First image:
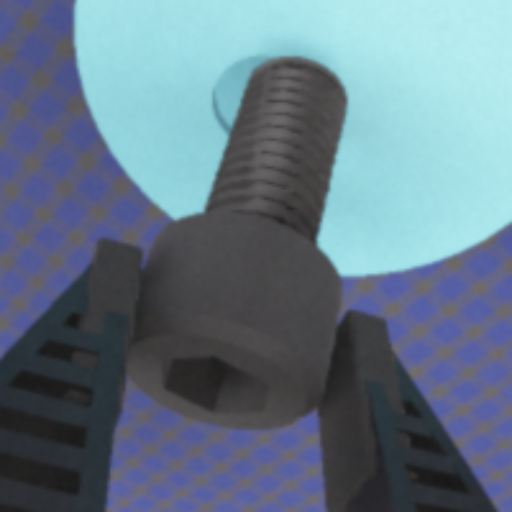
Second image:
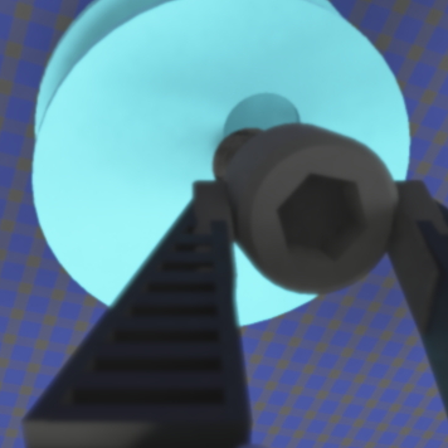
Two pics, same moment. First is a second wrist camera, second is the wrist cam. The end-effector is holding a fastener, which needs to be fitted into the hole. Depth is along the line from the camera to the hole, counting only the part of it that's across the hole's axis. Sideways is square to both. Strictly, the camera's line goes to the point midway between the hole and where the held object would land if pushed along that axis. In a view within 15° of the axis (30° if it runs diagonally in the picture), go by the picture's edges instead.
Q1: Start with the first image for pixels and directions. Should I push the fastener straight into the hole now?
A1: Not yet. Swing the fastener's rear end 4° right and 18° closer to the camera, pivoting on its tip. Move the fastener 6 mm left and 6 mm farther from the camera. Then push it straight in.
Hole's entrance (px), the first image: [264, 103]
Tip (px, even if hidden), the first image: [298, 93]
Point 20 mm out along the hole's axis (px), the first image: [253, 149]
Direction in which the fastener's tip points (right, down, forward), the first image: [0.24, -0.83, 0.51]
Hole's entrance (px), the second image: [262, 129]
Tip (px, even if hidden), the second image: [247, 164]
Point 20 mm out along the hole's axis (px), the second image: [280, 164]
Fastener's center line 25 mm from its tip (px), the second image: [270, 181]
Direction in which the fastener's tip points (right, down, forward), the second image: [-0.13, -0.24, 0.96]
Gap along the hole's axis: 5 mm
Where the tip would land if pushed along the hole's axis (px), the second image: [243, 155]
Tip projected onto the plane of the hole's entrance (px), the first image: [299, 83]
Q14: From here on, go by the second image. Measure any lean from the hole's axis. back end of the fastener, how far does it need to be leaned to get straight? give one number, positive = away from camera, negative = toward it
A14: +17°
